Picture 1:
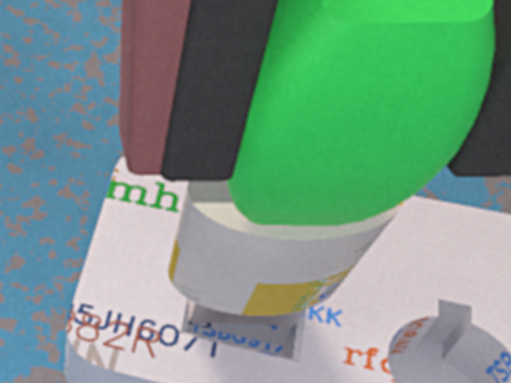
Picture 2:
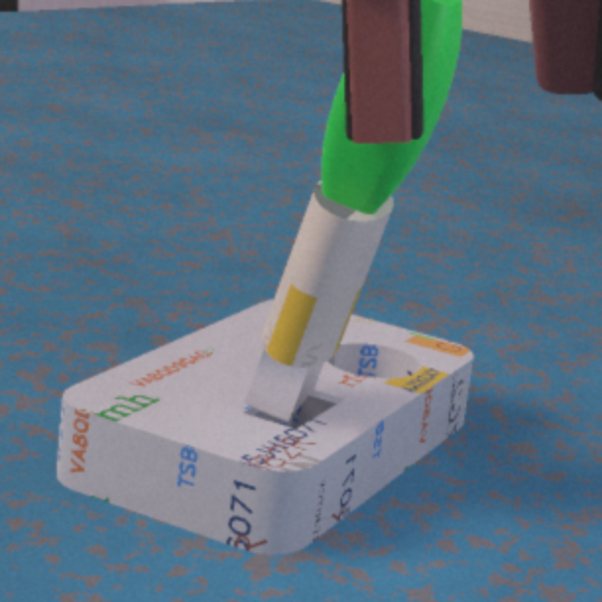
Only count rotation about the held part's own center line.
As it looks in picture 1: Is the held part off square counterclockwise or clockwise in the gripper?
clockwise
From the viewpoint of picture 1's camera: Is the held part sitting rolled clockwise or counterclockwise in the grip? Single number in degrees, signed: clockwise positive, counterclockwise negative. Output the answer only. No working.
5
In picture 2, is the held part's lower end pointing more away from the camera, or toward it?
away
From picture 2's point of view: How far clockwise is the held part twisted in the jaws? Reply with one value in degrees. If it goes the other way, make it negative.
5
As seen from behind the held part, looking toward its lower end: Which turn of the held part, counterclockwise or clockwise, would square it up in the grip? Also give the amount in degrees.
counterclockwise, 5 deg
